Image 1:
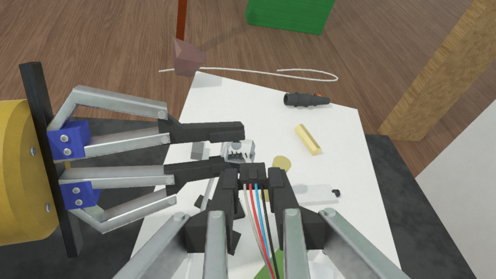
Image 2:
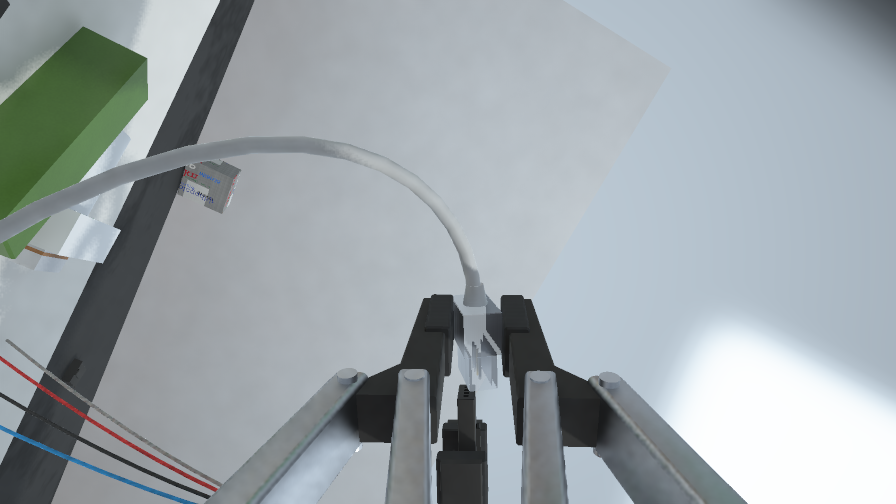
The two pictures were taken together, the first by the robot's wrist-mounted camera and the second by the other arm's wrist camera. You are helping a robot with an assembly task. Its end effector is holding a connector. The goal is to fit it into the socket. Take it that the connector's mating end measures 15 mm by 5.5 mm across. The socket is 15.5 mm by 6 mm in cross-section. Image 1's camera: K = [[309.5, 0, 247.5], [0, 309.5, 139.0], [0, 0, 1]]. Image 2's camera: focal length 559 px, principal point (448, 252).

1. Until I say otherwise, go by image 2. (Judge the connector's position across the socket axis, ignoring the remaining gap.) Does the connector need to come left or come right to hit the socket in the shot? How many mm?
Right, 3.4 mm
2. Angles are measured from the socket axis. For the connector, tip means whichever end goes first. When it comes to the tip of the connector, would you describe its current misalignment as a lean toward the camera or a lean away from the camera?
Away
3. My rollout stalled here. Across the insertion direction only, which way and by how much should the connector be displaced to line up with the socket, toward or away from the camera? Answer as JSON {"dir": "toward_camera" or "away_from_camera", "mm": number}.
{"dir": "toward_camera", "mm": 6.7}
